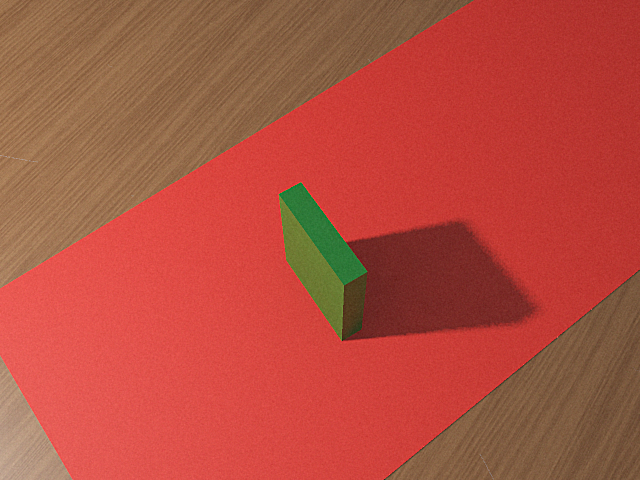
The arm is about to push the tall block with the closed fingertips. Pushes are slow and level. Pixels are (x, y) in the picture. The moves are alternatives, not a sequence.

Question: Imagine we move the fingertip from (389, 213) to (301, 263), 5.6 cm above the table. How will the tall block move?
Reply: It starts to tip over.

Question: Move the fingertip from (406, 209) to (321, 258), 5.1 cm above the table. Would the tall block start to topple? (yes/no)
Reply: yes
